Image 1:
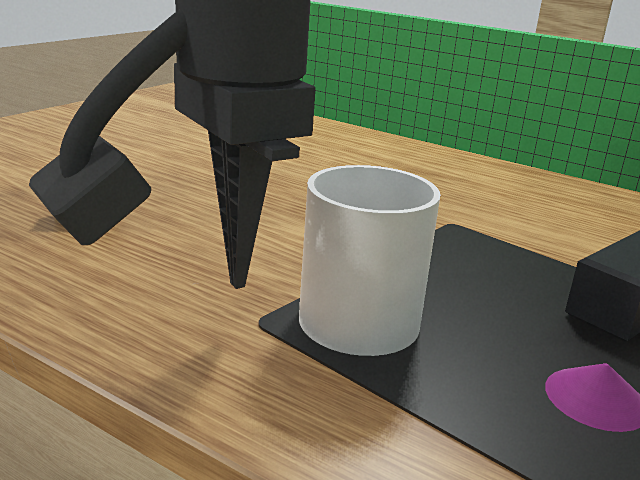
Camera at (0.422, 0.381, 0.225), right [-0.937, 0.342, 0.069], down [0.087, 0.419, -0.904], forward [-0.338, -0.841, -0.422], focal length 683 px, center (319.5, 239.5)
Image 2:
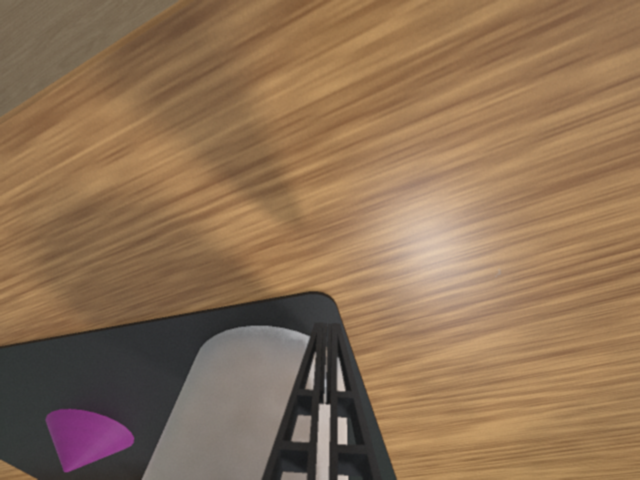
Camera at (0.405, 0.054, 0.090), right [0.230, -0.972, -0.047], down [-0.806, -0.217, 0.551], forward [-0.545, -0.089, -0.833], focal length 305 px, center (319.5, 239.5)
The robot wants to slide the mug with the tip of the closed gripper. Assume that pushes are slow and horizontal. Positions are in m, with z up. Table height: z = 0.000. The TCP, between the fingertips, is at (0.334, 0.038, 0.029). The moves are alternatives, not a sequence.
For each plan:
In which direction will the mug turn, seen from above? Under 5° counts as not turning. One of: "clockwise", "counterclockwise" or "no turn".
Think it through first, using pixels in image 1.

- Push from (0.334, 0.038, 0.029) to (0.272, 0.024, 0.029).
Center of mass: (369, 262)
Path: (237, 285) to (327, 264)
Looking along the push, its line passes 0.025 m left of the center of mass.
Pushing on the left turns it clockwise.
Answer: clockwise

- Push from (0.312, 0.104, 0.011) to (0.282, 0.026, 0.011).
Center of mass: (369, 262)
Path: (307, 368) to (312, 291)
Looking along the push, its line passes 0.034 m left of the center of mass.
Pushing on the left turns it clockwise.
Answer: clockwise

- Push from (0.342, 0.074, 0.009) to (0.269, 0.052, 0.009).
Center of mass: (369, 262)
Path: (239, 348) to (346, 311)
Looking along the push, its line passes 0.001 m right of the center of mass.
That leaves almost no lever to turn it.
Answer: no turn

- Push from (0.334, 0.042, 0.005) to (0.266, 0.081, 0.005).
Center of mass: (369, 262)
Path: (238, 322) to (368, 342)
Looking along the push, its line passes 0.037 m right of the center of mass.
Pushing on the right turns it counterclockwise.
Answer: counterclockwise

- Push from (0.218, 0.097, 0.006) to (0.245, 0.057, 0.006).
Center of mass: (369, 262)
Path: (454, 345) to (383, 316)
Looking along the push, its line passes 0.001 m right of the center of mass.
That leaves almost no lever to turn it.
Answer: no turn

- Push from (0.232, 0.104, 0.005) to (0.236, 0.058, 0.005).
Center of mass: (369, 262)
Path: (438, 356) to (397, 316)
Looking along the push, its line passes 0.016 m right of the center of mass.
Pushing on the right turns it counterclockwise.
Answer: counterclockwise
